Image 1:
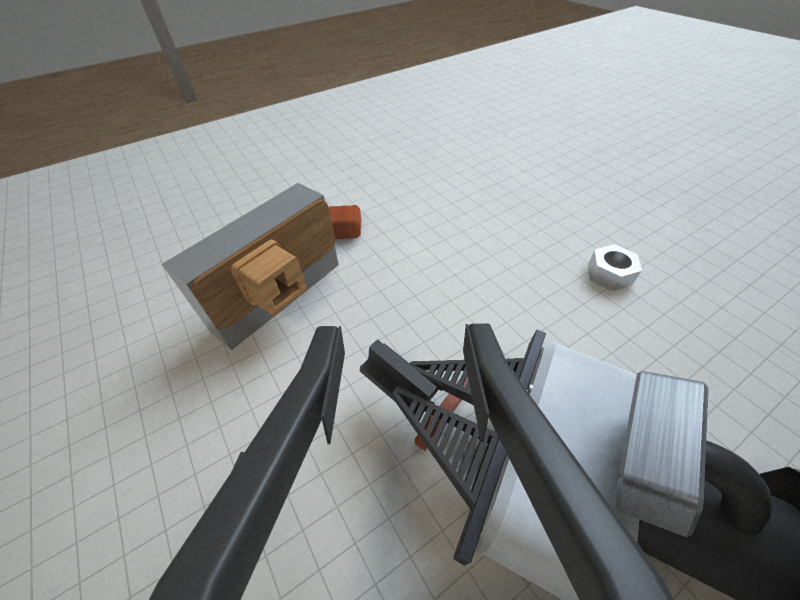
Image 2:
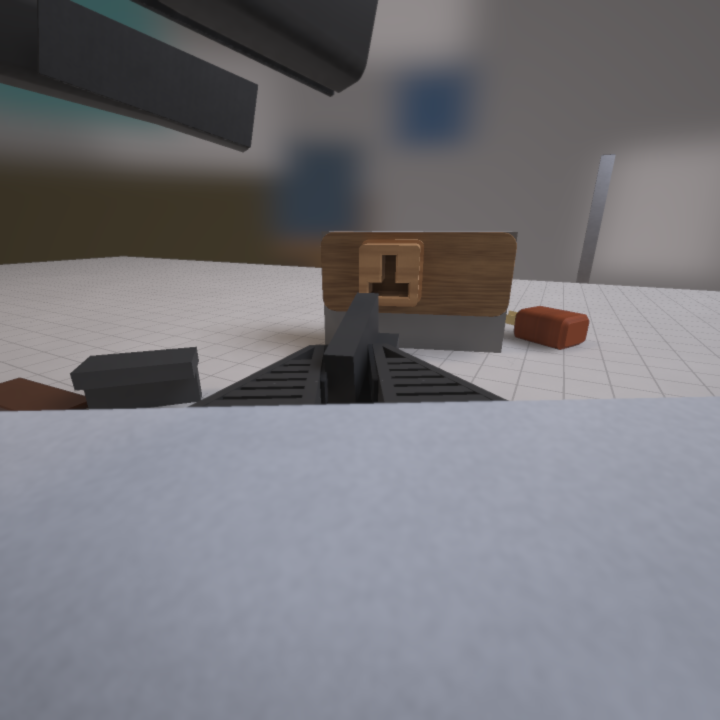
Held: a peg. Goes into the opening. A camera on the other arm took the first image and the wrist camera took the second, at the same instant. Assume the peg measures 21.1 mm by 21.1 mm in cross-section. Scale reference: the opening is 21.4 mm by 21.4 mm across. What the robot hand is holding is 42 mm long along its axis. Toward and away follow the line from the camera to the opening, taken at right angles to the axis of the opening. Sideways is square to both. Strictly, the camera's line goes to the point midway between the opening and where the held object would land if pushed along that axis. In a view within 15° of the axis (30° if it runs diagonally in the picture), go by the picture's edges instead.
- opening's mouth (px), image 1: (284, 287)
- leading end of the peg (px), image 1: (372, 351)
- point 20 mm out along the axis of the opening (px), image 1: (305, 301)
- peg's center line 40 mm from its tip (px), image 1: (426, 396)
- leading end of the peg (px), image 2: (368, 322)
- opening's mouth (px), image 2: (388, 276)
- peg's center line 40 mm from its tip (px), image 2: (342, 388)
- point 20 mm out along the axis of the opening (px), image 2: (384, 281)
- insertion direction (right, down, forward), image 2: [0.16, -0.34, 0.93]
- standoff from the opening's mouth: 75.3 mm
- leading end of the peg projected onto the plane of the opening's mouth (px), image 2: (388, 288)
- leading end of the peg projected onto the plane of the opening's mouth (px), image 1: (287, 293)
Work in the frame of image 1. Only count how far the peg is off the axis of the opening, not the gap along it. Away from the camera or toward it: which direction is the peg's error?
Away from the camera.
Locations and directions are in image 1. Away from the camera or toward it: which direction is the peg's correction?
Toward the camera.
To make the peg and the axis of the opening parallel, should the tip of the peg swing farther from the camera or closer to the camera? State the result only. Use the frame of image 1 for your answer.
farther
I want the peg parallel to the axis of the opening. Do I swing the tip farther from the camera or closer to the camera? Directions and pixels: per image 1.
farther
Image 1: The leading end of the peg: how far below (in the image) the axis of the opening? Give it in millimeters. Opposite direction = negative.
2.4
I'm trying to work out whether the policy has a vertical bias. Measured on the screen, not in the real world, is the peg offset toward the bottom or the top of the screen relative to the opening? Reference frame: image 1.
Bottom
